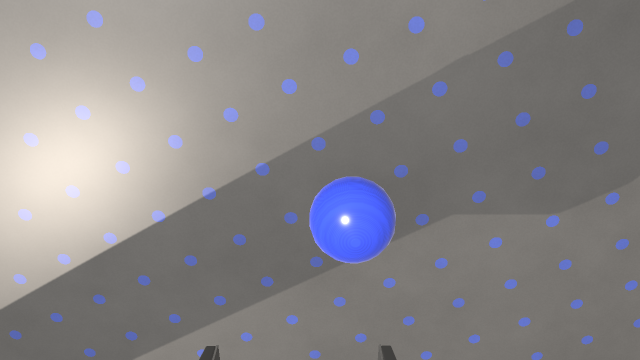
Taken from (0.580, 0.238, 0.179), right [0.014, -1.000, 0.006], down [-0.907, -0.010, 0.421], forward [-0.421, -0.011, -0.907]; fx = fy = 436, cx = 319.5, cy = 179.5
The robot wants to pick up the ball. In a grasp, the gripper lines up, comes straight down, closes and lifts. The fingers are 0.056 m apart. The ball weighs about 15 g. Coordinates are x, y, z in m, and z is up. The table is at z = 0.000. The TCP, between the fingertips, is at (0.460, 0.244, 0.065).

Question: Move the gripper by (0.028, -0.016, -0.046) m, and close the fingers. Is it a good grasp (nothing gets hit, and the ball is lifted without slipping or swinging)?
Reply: Yes.

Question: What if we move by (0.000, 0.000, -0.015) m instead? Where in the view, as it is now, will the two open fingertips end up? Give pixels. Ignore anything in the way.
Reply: (227, 320) and (373, 320)
